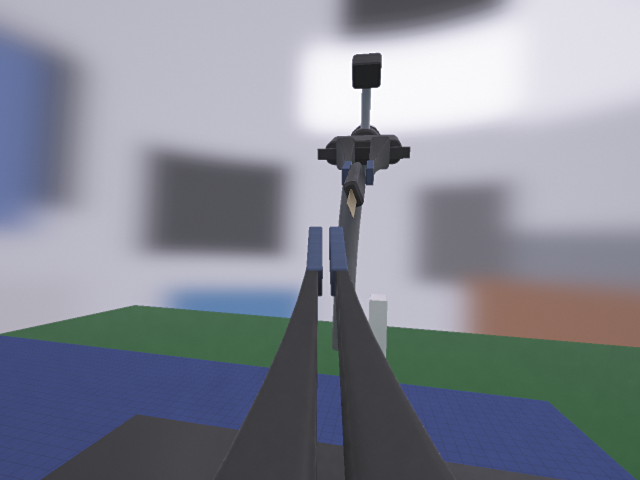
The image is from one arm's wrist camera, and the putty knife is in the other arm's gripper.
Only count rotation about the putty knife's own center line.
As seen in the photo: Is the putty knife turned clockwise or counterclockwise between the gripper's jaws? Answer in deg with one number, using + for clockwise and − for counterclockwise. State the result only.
-21
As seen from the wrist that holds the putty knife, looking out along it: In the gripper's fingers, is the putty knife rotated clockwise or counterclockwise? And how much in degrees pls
clockwise, 21°
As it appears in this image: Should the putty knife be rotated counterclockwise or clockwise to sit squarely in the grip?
clockwise
